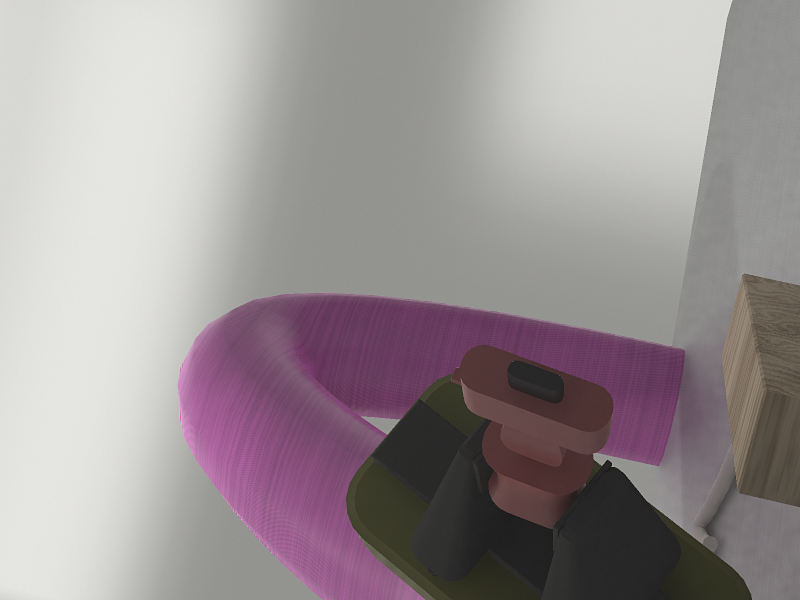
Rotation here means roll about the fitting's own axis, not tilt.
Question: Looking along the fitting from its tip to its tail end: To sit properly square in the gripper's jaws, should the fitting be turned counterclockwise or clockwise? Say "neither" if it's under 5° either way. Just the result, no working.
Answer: Clockwise

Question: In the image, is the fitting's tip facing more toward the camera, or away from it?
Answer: Toward
